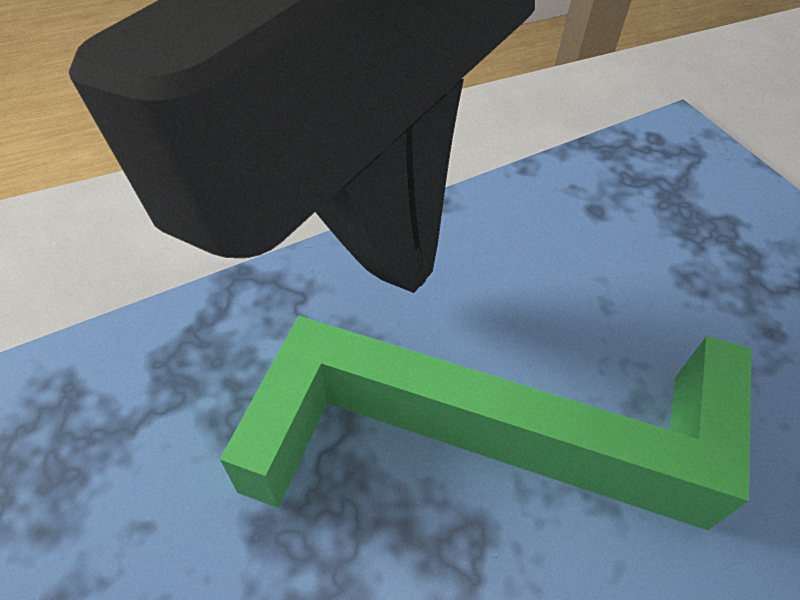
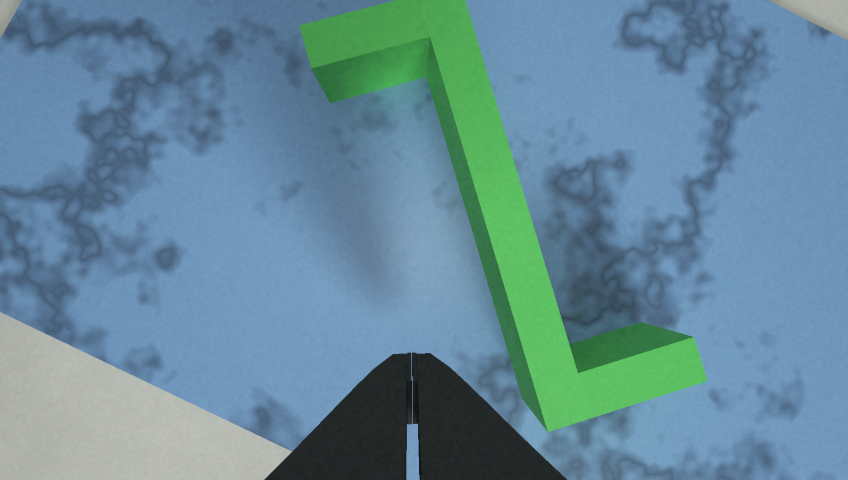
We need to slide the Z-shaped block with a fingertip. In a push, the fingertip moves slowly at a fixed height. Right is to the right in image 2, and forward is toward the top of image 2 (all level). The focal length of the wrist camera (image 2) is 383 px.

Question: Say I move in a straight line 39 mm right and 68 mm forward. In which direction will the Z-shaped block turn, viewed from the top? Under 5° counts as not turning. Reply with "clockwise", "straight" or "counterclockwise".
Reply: counterclockwise

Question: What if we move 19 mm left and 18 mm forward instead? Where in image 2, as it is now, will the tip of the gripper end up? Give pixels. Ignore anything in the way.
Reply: (360, 324)

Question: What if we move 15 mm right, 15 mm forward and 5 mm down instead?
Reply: (450, 328)
